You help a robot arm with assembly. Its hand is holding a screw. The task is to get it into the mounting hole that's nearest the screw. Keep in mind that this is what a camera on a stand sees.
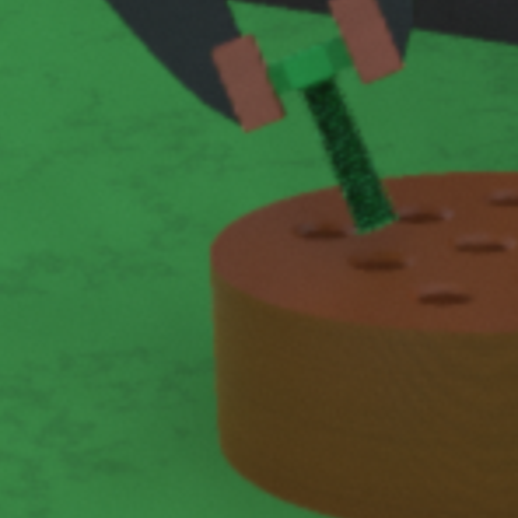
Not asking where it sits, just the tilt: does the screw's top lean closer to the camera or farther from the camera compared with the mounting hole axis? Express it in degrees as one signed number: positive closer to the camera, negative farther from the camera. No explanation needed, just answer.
-11

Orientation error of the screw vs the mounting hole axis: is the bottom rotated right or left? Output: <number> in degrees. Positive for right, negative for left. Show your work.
Bottom at (377, 226)
30 mm back along its center line: (322, 95)
If it were straight, that would be at (373, 88)
The difference has a component of 51.2 px left
At about 4.84 px/mm, that's 51.2 / 4.84 = 10.6 mm
Its top leans asin(10.6 / 30) = 21° that way, so its bottom points right
Answer: 21

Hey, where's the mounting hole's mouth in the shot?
(380, 260)

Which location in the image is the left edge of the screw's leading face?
(356, 235)

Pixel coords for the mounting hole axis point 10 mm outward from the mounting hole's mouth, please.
(379, 215)

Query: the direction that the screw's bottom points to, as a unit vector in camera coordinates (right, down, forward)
[0.39, 0.92, -0.01]

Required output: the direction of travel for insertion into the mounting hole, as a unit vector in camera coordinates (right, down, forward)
[0.08, 0.97, 0.25]

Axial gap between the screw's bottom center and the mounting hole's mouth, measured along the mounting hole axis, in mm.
5.9 mm

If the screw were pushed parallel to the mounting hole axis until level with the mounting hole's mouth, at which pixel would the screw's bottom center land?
(378, 253)
